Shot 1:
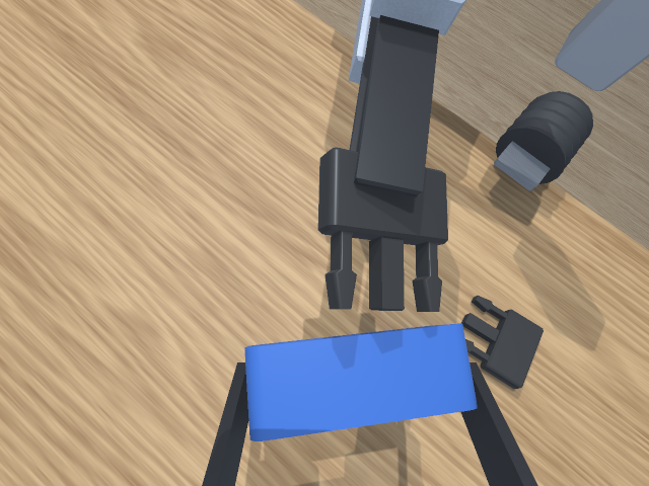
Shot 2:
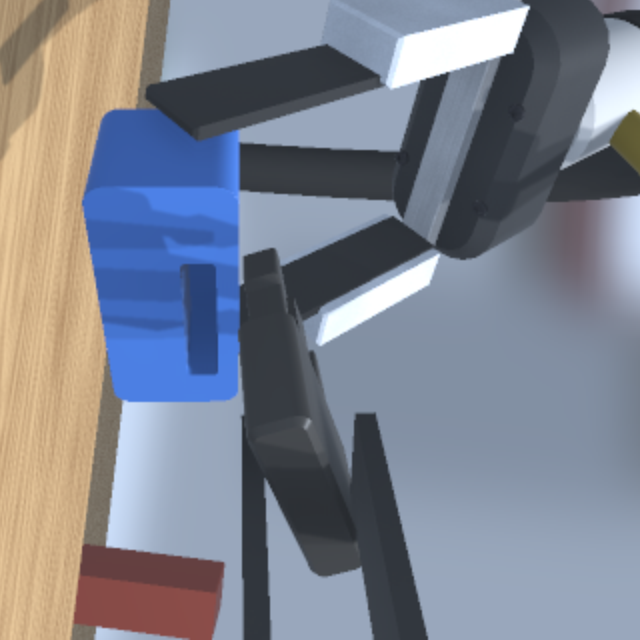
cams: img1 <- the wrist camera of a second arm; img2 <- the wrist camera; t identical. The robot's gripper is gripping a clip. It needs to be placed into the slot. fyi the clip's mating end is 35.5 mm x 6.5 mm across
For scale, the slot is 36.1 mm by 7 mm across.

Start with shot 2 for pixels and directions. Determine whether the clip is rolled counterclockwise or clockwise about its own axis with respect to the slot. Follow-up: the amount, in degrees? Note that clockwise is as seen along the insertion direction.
counterclockwise, 18°

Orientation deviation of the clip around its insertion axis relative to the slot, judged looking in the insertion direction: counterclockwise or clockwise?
counterclockwise

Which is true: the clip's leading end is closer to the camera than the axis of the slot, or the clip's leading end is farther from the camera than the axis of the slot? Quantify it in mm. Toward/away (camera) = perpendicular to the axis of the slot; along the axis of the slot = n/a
closer, 11 mm

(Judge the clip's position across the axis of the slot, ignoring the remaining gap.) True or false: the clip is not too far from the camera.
True

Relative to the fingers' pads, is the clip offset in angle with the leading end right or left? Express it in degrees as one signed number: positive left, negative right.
3

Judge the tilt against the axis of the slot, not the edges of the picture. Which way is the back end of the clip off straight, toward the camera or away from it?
Toward the camera, by 7°.

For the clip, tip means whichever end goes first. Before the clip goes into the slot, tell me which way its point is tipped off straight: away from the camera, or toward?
Away

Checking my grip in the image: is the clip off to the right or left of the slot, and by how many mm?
Right, 16 mm

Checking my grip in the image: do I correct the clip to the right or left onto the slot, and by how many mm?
Left, 16 mm

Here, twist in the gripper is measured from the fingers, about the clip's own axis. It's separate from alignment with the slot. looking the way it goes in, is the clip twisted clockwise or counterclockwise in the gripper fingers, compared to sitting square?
counterclockwise

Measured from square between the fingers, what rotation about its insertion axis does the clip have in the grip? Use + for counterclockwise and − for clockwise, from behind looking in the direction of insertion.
17°

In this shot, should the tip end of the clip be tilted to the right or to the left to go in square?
It should be tilted to the right.

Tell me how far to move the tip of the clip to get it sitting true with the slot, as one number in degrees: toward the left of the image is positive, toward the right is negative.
-3°
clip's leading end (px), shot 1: [386, 310]
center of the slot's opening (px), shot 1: [340, 336]
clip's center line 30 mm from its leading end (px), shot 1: [385, 204]
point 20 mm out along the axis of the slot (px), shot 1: [332, 272]
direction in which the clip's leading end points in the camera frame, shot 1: [-0.02, 0.98, -0.18]
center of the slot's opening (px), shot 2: [200, 323]
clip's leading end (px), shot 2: [281, 311]
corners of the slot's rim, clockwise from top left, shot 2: [179, 263], [215, 263], [218, 375], [186, 375]
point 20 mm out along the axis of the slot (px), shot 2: [196, 407]
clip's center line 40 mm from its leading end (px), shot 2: [310, 496]
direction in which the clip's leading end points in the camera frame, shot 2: [-0.08, -0.53, 0.84]
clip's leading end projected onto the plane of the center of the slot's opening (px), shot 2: [280, 288]
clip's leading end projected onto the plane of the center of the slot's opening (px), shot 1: [389, 332]

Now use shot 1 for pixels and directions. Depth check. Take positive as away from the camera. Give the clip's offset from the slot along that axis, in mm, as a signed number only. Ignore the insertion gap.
-14

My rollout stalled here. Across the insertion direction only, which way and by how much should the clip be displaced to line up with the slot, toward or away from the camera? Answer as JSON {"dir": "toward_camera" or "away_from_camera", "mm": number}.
{"dir": "away_from_camera", "mm": 14}

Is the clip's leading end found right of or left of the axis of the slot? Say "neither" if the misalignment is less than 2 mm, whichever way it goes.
right
